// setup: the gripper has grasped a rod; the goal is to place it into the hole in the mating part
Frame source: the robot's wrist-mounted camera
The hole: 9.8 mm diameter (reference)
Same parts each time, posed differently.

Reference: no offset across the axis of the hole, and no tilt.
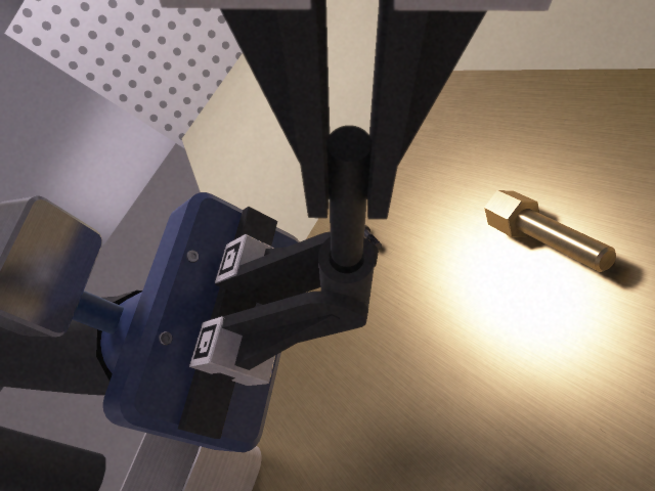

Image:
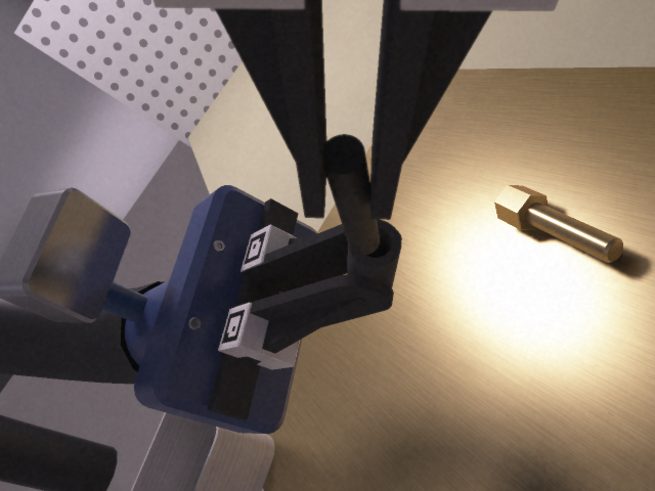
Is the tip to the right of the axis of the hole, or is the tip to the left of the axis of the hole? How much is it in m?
left, 0.0031 m
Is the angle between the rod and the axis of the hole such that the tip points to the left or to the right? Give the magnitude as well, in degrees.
right, 6°
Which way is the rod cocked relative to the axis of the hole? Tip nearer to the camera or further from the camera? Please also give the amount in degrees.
further, 8°
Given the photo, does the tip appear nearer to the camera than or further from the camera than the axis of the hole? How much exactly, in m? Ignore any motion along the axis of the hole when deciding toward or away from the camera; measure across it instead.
nearer, 0.0049 m
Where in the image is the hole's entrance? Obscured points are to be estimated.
(374, 242)
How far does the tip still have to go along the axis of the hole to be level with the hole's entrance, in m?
0.0103 m

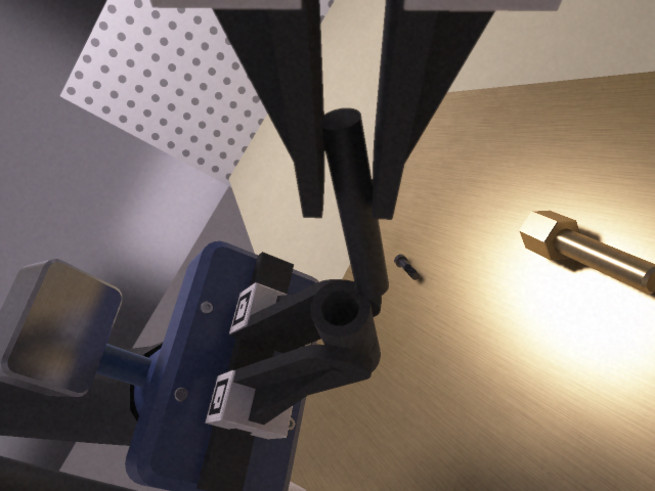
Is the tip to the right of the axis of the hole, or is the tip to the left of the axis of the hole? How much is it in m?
right, 0.0094 m
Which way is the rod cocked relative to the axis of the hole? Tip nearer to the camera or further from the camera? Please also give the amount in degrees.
nearer, 20°
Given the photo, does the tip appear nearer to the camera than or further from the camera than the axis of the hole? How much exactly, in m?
further, 0.0023 m
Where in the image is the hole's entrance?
(340, 308)
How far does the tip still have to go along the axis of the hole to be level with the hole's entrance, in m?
0.0028 m

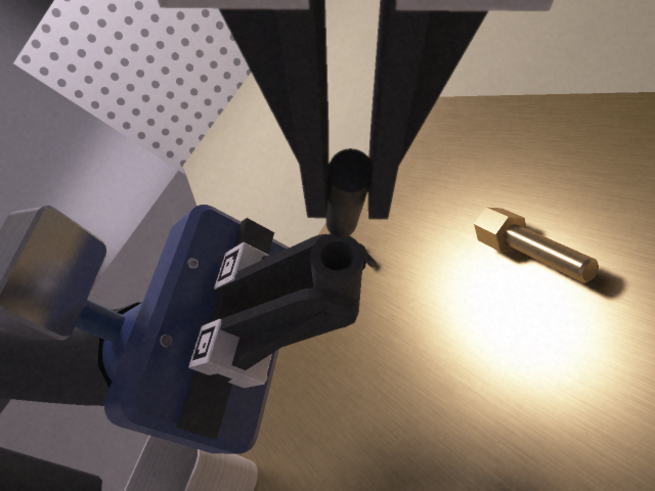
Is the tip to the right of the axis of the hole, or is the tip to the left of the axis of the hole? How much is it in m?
right, 0.0013 m
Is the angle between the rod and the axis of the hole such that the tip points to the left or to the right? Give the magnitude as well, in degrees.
left, 2°
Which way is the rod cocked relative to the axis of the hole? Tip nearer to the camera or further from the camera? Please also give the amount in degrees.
further, 20°
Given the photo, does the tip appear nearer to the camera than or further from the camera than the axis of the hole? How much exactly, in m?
further, 0.0026 m
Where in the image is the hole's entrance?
(336, 255)
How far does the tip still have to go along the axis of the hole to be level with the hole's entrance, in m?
0.0142 m

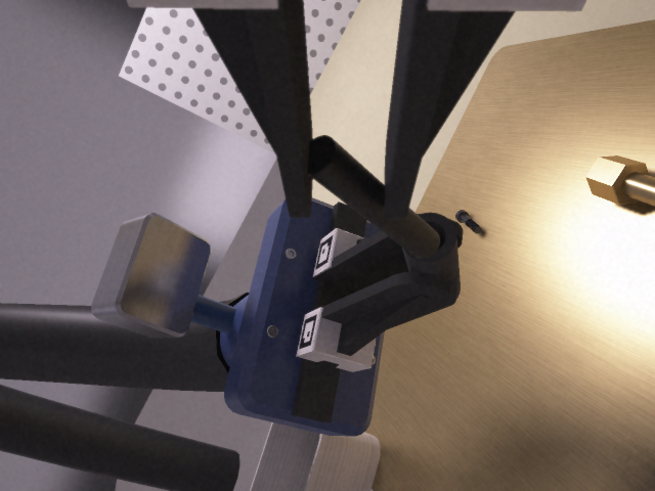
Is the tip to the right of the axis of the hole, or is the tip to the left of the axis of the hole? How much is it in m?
left, 0.0012 m
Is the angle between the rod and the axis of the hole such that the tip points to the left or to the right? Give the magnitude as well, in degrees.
right, 21°
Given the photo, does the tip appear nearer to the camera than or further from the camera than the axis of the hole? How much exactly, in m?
nearer, 0.0068 m
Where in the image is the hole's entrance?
(428, 236)
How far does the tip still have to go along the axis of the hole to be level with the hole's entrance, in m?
0.0099 m

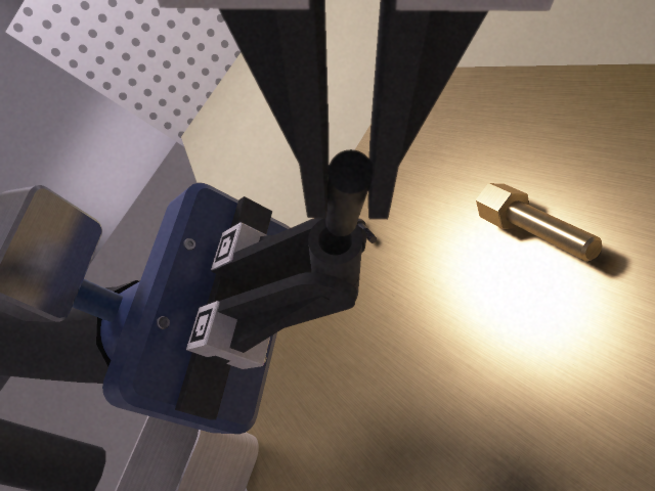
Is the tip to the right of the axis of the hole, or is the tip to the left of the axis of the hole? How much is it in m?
right, 0.0016 m
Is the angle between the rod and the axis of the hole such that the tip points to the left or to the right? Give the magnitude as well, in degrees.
left, 2°
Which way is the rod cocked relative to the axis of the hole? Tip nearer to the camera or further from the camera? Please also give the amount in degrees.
further, 18°
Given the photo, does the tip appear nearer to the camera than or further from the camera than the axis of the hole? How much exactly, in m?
further, 0.0014 m
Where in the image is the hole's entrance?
(335, 239)
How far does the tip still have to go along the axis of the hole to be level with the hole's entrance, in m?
0.0085 m

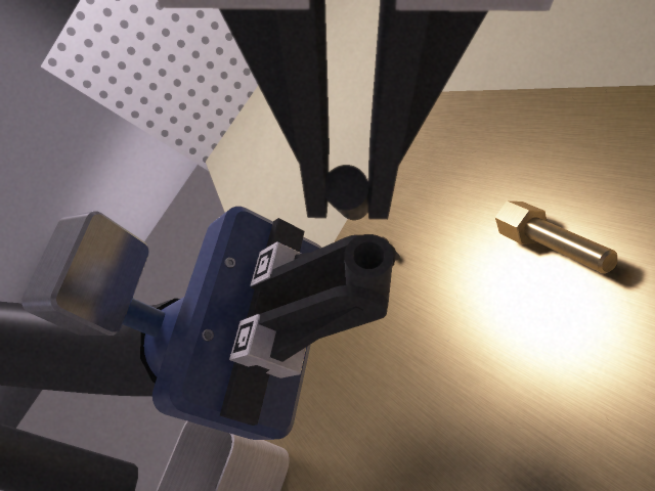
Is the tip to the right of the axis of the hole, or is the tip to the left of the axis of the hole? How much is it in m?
left, 0.0041 m
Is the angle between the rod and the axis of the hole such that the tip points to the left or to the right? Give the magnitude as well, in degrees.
right, 1°
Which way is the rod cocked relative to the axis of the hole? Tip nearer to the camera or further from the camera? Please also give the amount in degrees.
further, 29°
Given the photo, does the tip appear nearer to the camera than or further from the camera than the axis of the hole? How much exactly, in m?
further, 0.0011 m
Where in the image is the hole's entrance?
(368, 255)
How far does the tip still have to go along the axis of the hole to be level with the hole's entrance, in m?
0.0280 m

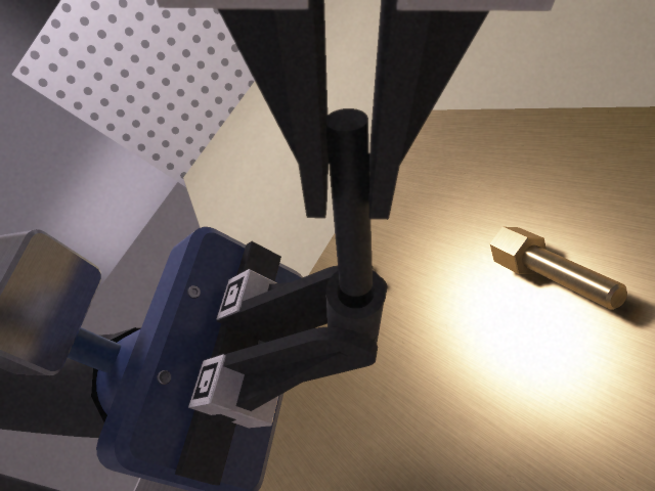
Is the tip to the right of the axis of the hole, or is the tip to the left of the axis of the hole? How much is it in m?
0.0000 m
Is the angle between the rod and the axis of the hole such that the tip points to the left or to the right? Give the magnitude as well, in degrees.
right, 4°
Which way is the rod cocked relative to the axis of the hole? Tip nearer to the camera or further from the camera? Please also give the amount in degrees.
nearer, 16°
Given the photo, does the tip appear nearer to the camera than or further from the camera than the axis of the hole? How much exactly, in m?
further, 0.0004 m
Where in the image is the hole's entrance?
(355, 291)
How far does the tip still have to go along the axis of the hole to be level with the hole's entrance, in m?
0.0037 m
